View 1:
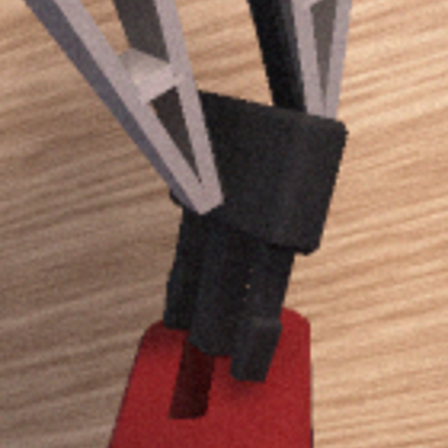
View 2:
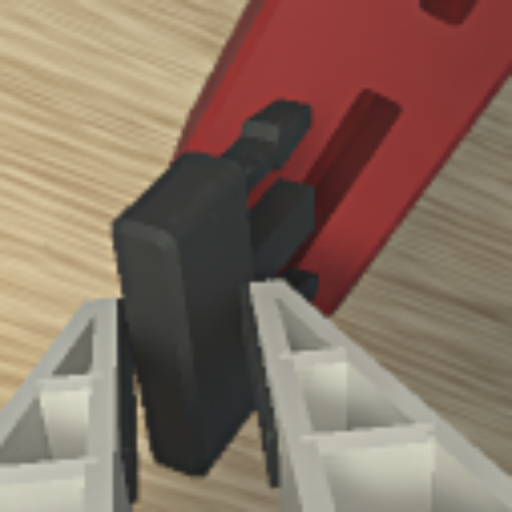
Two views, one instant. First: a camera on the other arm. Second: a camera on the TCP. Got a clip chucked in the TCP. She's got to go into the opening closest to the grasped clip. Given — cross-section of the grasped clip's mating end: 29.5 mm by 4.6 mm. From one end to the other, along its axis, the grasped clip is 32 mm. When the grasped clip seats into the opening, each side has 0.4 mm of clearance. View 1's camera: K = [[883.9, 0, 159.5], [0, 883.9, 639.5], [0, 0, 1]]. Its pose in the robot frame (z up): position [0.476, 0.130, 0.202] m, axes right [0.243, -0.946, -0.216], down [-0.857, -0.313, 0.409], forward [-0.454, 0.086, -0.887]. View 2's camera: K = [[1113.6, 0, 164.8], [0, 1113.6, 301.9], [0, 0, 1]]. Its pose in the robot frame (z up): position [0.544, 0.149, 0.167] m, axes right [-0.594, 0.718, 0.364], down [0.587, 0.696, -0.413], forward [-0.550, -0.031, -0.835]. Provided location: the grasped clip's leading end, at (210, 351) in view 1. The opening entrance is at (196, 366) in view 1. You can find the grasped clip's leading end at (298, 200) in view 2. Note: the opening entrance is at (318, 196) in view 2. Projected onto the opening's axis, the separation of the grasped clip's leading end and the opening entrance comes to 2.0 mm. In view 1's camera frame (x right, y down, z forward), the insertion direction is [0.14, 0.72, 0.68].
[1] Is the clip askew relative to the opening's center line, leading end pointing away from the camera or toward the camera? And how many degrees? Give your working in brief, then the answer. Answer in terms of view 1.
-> If it were straight, the clip would be seen about 65° from end-on
It's seen about 76° from end-on
Its back end leans 76 - 65 = 11° away from the camera, so its leading end points toward the camera
So: toward, 11 deg
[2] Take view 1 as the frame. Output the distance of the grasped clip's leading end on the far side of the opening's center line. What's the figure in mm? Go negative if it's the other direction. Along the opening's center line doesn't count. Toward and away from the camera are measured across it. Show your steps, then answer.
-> View 1: leading end at (210, 351), opening at (196, 366)
View 2: leading end at (298, 200), opening at (318, 196)
Let g be the gap along the axis, d the offset away from view 1's camera, and s the offset to the right in view 1
s ≈ 2.3 mm
In view 1 it looks 1.9 mm out along the axis: 0.9 g + 0.44 d = 1.9
In view 2 it looks 0.8 mm out along the axis: 0.52 g + 0.83 d - 0.19 s = 0.8
Solving: g = 2.0 mm, d = 0.2 mm
So: +0.2
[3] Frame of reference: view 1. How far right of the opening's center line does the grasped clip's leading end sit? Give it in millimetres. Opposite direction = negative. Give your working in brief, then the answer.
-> Leading end at (210, 351), opening at (196, 366)
Gap along the axis ≈ 2.0 mm
Pushed straight in, it lands at (211, 363)
Its miss has a component of 15.4 px right
Scale that way ≈ 6.74 px/mm
Offset = 15.4 / 6.74 = 2.3 mm
So: +2.3
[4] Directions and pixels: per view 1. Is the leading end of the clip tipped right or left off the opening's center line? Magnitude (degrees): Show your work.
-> Leading end at (210, 351)
30 mm back along its center line: (258, 119)
If it were straight, that would be at (185, 123)
The difference has a component of 74.6 px right
At about 7.95 px/mm, that's 74.6 / 7.95 = 9.4 mm
Its back end leans asin(9.4 / 30) = 18° that way, so its leading end points left
So: left, 18 deg
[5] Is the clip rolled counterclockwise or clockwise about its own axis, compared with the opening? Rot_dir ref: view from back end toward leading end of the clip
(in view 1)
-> counterclockwise
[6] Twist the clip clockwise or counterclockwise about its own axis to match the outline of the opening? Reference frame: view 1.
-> clockwise
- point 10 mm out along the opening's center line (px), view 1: (188, 300)
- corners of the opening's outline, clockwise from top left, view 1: (188, 323), (221, 320), (205, 417), (166, 420)
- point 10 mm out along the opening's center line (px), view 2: (311, 242)
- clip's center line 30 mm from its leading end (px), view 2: (166, 354)
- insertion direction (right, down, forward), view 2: [0.19, -0.59, 0.78]
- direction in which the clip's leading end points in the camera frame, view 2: [0.52, -0.58, 0.62]
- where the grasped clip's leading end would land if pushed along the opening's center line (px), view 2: (300, 191)
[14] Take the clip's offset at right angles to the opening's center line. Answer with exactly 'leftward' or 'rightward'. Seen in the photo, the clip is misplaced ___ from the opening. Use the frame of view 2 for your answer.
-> leftward
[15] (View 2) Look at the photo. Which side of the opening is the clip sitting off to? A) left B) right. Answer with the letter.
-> A
